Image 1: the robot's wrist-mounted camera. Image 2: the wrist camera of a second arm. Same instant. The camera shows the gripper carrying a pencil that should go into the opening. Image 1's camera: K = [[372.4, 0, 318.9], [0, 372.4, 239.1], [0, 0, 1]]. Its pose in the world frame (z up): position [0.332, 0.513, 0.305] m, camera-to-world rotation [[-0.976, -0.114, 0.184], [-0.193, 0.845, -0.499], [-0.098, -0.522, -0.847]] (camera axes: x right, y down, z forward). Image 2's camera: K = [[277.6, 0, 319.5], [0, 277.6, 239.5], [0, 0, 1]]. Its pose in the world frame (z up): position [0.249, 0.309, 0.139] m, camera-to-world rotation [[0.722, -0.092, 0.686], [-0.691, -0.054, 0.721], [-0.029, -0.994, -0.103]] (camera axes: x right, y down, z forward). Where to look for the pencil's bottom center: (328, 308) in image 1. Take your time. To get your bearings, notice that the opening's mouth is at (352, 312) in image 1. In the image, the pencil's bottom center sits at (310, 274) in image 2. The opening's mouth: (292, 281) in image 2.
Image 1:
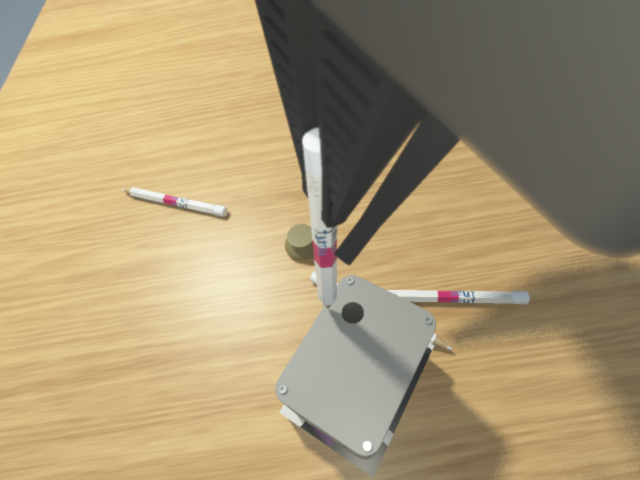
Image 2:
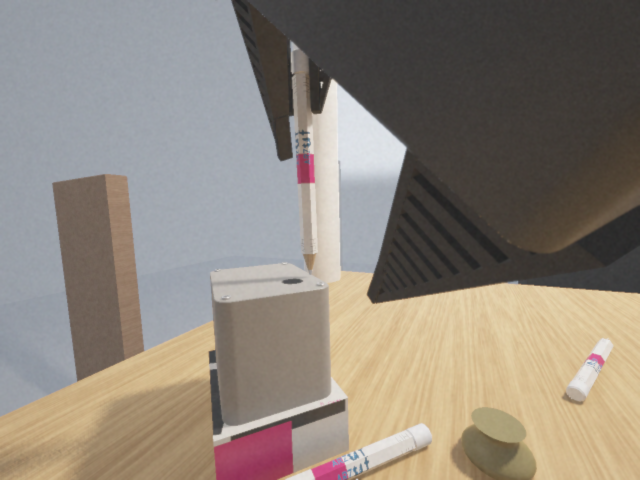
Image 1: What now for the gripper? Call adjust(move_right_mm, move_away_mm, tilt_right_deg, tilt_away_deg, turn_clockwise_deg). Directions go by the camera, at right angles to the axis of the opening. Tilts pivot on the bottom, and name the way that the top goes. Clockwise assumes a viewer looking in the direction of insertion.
adjust(13.8, -4.3, -4, -1, 0)
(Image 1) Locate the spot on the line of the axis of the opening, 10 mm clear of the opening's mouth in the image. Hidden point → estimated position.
(352, 306)
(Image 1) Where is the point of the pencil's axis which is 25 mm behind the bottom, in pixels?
(327, 289)
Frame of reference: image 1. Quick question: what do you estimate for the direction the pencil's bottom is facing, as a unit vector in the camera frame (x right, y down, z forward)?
[0.04, 0.55, 0.83]
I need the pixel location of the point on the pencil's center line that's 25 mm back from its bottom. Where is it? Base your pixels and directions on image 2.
(308, 235)
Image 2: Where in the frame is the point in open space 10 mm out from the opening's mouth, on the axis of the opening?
(291, 264)
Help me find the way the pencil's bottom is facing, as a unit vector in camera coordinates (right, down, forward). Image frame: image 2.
[0.04, 0.98, 0.17]
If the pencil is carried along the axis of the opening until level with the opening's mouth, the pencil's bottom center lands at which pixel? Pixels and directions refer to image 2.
(310, 276)
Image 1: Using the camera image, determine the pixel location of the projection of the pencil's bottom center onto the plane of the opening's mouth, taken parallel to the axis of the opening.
(328, 308)
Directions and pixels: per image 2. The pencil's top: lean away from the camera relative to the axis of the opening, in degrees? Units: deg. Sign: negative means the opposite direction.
-3.8
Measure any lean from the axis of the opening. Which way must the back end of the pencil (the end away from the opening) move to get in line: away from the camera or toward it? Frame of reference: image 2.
Away from the camera
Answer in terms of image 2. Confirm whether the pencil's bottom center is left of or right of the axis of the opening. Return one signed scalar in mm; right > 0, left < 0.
+11.2
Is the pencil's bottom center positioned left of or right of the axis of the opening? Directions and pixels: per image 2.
Right
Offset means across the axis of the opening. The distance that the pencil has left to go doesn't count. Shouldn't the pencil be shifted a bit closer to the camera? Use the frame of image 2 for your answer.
Yes
